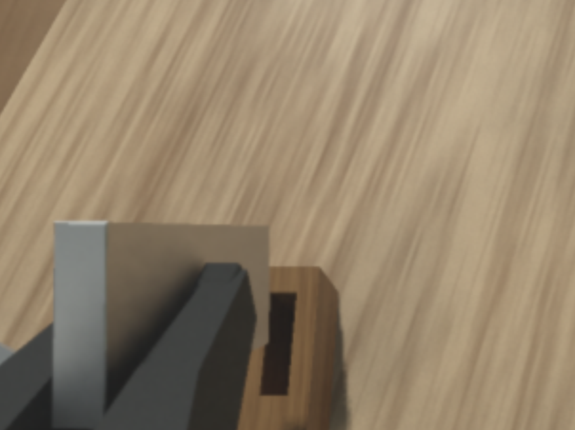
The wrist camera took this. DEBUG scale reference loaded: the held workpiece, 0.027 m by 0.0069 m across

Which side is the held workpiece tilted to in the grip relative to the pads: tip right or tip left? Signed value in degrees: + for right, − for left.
1
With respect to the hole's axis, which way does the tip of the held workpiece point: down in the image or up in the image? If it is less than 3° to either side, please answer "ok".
up
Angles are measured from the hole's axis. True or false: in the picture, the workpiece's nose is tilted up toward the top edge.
True
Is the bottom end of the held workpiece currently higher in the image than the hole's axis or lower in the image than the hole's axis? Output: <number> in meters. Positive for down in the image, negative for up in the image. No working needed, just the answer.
-0.0091
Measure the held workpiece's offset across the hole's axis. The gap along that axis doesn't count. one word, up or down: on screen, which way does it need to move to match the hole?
down
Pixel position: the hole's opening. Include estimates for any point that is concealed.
[278, 342]
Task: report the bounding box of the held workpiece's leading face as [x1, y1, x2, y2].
[239, 225, 270, 342]
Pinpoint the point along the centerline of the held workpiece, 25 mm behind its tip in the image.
[215, 293]
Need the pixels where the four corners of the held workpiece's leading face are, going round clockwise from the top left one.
[240, 225], [270, 225], [268, 342], [239, 342]
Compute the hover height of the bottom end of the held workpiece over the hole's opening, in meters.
0.0278
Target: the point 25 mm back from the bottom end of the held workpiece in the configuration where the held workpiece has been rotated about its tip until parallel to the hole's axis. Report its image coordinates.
[219, 253]
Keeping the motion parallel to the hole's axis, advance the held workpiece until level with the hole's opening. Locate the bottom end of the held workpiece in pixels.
[283, 308]
